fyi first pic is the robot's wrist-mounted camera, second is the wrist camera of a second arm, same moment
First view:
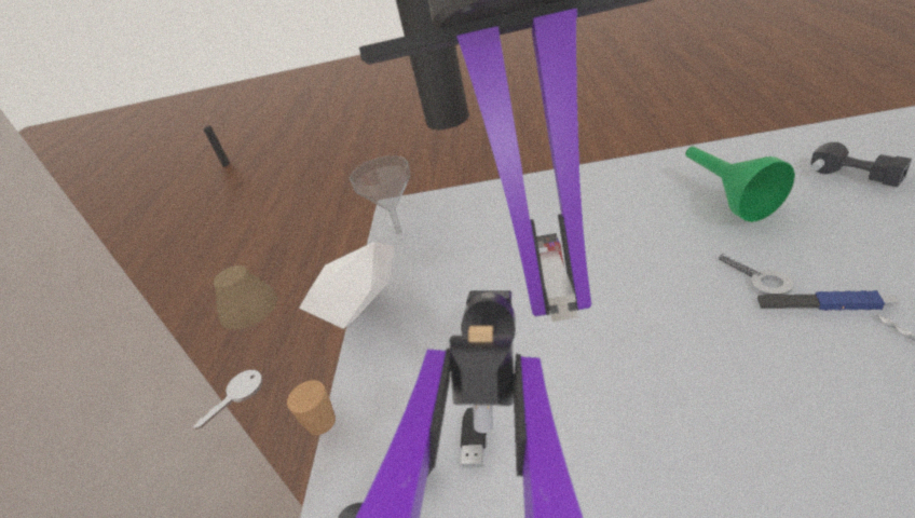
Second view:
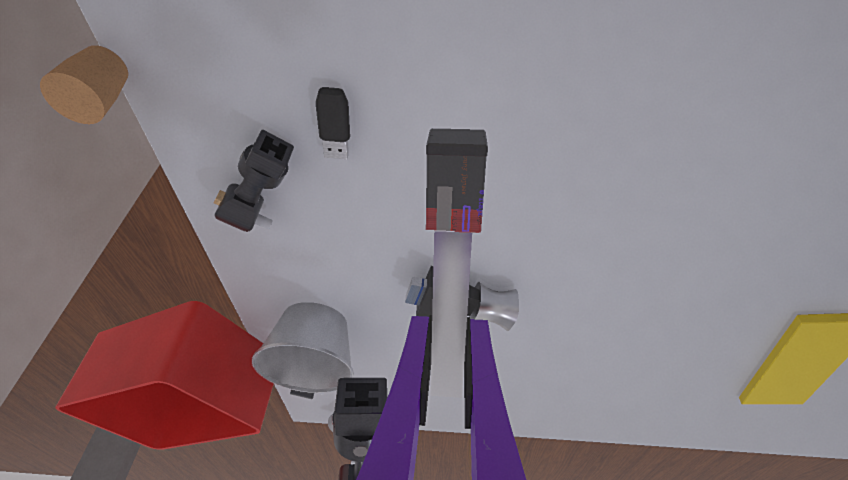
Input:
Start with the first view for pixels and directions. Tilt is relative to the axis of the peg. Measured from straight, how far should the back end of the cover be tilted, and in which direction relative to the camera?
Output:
2°, away from the camera
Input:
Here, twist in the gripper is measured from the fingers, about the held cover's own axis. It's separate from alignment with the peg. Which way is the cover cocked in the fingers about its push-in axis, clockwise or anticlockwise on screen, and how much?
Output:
anticlockwise, 5°
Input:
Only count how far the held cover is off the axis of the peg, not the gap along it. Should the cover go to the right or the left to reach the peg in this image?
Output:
The right
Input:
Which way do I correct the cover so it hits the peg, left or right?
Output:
right
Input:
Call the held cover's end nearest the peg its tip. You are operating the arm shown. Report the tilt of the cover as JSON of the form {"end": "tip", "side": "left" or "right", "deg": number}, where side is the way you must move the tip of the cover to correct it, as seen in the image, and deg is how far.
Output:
{"end": "tip", "side": "left", "deg": 2}
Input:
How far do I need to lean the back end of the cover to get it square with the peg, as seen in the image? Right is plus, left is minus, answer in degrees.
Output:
2°
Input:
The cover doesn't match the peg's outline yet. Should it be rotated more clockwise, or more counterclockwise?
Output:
It should be rotated more counterclockwise.
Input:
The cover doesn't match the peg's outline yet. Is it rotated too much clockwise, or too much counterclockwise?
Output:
It's rotated too much clockwise.
